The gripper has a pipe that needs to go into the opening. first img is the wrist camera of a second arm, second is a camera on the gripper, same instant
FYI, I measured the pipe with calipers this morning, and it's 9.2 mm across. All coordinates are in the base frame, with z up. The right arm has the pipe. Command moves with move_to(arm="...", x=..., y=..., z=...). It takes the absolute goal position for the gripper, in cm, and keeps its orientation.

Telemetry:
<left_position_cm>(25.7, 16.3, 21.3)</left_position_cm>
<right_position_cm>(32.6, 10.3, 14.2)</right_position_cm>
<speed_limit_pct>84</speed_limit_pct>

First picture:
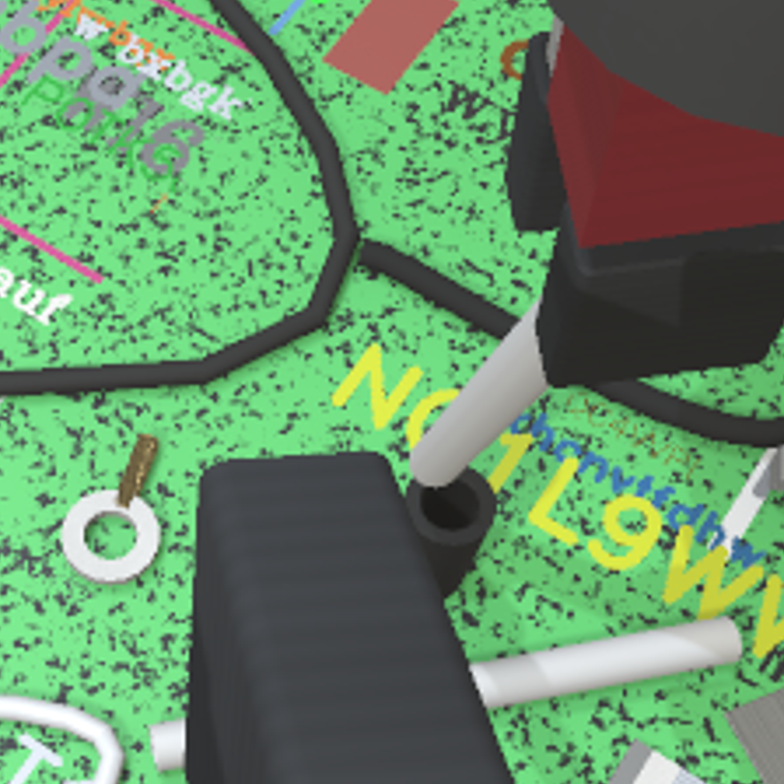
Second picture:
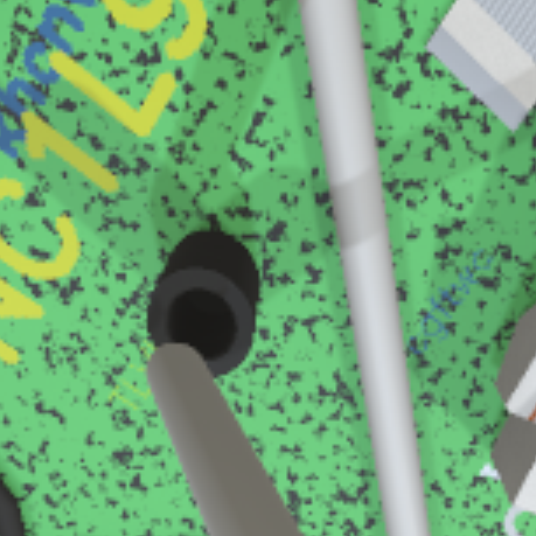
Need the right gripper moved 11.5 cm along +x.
move_to(arm="right", x=44.1, y=10.3, z=14.2)
